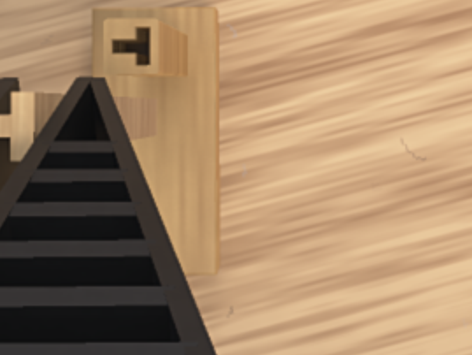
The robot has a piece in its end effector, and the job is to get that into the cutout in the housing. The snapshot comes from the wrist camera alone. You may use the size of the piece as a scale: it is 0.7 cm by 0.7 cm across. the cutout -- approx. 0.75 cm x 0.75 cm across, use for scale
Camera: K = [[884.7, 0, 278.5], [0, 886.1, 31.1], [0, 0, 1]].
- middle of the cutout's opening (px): [131, 46]
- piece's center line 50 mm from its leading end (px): [72, 121]
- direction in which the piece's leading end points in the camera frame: [0.02, 0.08, 1.00]

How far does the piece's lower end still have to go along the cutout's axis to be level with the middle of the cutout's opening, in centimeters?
Unclear from nearly end-on: about 0 to 1.3 cm. A look from the side would help.
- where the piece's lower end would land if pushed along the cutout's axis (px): [140, 116]
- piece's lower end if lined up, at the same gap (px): [129, 46]

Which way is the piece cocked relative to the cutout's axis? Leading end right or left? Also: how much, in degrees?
right, 1°

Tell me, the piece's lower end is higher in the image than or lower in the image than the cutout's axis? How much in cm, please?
lower, 1.4 cm

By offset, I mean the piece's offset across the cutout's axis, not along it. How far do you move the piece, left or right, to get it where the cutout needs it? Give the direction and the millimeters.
2 mm left

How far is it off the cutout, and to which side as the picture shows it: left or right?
2 mm to the right

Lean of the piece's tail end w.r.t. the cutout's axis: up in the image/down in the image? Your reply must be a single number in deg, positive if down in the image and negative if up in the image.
-1

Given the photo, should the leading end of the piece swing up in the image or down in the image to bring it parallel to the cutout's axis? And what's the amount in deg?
up, 1°

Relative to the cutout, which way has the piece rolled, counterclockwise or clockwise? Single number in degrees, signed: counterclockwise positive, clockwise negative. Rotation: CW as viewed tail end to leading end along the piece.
0
